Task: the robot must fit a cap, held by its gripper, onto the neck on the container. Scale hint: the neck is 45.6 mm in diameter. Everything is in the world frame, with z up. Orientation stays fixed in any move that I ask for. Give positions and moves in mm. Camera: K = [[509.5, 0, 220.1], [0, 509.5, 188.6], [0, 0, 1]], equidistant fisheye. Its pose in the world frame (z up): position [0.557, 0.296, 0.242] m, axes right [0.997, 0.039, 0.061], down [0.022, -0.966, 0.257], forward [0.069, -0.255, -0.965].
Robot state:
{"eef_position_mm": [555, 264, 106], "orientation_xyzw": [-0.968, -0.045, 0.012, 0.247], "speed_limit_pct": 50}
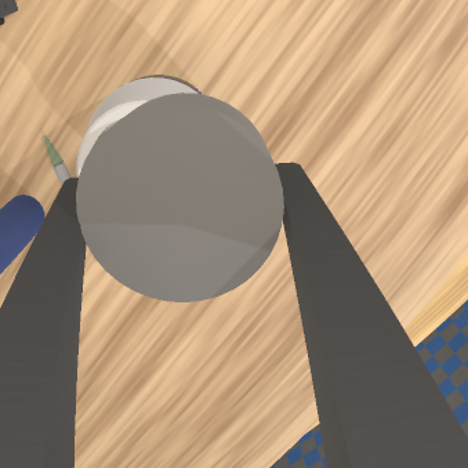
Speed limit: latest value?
50%
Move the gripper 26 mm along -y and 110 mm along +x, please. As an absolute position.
[665, 238, 106]
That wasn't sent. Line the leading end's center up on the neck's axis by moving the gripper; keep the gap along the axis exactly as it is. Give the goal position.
[542, 262, 106]
